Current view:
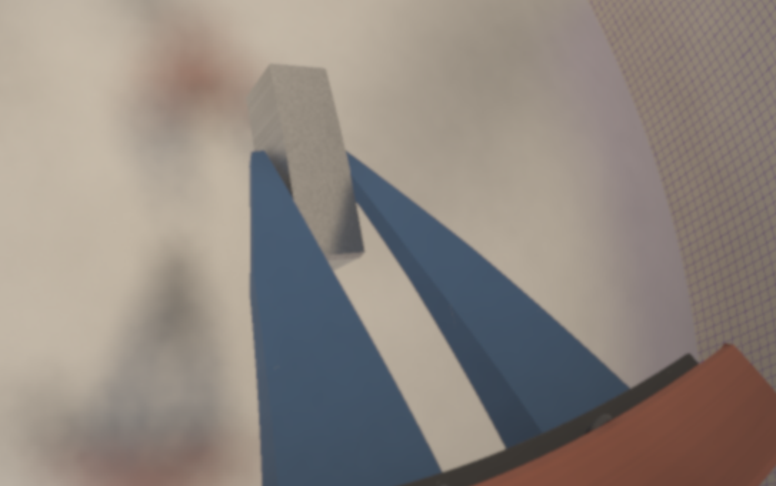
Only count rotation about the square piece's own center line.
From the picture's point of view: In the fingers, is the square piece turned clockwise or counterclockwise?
clockwise
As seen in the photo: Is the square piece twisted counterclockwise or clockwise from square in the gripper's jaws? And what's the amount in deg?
7.6° clockwise
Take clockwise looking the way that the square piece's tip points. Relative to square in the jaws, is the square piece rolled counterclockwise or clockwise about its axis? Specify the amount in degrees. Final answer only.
7.6° clockwise
